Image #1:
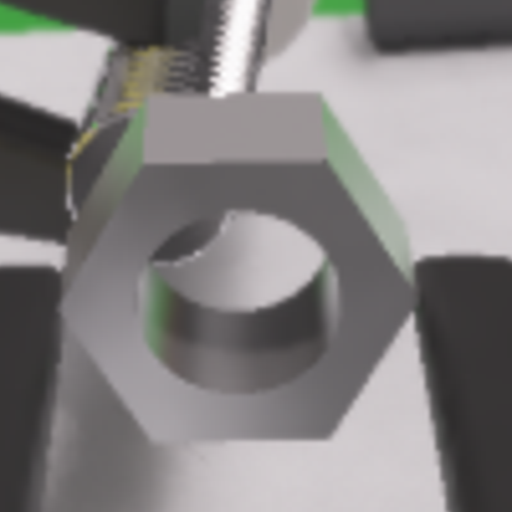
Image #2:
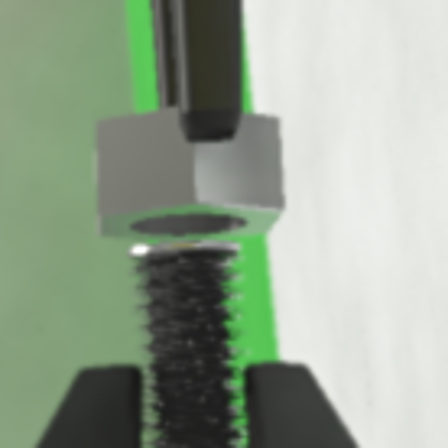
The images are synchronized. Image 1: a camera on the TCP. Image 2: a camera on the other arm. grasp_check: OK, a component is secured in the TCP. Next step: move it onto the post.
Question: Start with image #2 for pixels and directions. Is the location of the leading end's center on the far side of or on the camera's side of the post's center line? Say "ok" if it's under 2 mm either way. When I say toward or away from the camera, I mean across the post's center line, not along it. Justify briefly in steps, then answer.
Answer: Image #2: leading end at (188,225), post at (183,245)
Image #1: leading end at (236,225), post at (149,191)
Let g be the gap along the axis, d the offset away from image #2's camera, and s the offset to the right in image #2
s ≈ 0.7 mm
In image #2 it looks 2.1 mm out along the axis: 1.0 g - 0.09 d = 2.1
In image #1 it looks 6.1 mm across the axis (right is positive): 0.98 d + 0.19 s = 6.1
Solving: g = 2.6 mm, d = 6.1 mm
Answer: far side
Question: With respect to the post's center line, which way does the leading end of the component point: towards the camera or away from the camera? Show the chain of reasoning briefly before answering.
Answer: Leading end at (188,225)
10 mm back along its center line: (184,134)
If it were straight, that would be at (182,132)
The difference has a component of 1.4 px away from the camera
At about 1.59 px/mm, that's 1.4 / 1.59 = 0.9 mm
Its back end leans asin(0.9 / 10) = 5° that way, so its leading end points towards the camera
Answer: towards
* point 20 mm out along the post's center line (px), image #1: (110,338)
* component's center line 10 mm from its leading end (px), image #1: (238,303)
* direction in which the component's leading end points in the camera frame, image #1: [0.00, -0.30, 0.95]
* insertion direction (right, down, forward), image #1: [0.09, -0.27, 0.96]
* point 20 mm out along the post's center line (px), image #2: (170,53)
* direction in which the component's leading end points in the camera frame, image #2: [0.03, 0.97, -0.24]
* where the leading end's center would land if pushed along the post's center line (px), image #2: (190,250)
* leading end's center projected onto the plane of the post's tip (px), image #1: (239,208)
